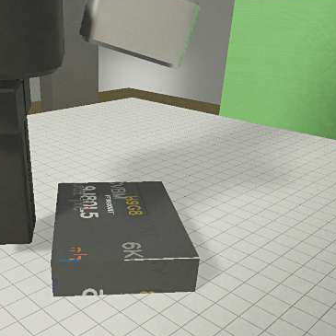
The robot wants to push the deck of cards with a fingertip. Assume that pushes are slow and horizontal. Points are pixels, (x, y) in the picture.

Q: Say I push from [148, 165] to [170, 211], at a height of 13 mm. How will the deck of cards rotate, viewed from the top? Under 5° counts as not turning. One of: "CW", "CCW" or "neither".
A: CW
